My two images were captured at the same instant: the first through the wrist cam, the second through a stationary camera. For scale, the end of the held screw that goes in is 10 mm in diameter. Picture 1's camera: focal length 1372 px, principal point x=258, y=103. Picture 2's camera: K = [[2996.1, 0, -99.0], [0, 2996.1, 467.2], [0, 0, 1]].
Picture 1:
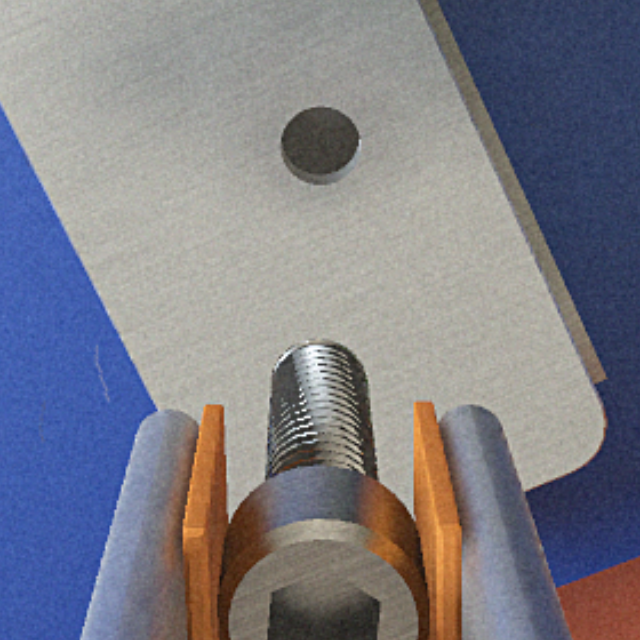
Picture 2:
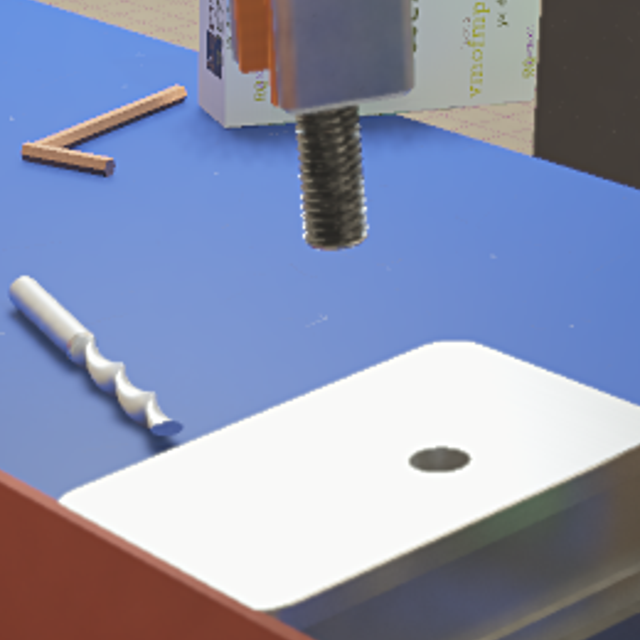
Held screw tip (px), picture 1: x=319, y=382
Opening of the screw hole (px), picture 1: x=320, y=146
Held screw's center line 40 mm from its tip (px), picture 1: x=323, y=613
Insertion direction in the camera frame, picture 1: [0.03, -0.20, 0.98]
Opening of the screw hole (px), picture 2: x=439, y=459
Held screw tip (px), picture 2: x=336, y=239
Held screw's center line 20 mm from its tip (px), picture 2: x=327, y=116
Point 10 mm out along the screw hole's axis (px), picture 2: x=437, y=403
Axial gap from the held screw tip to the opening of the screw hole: 40.3 mm
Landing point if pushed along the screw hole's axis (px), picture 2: x=348, y=474
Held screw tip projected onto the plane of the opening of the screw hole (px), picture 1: x=316, y=258
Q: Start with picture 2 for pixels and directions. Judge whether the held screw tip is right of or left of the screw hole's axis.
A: Left
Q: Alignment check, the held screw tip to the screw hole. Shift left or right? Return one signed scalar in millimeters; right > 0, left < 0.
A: +14.4
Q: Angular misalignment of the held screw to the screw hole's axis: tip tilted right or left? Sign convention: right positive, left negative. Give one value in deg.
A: +1
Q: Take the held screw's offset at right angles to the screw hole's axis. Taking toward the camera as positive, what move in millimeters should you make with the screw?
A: -3.7 mm
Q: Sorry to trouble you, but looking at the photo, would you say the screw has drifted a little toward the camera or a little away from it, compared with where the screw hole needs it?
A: toward
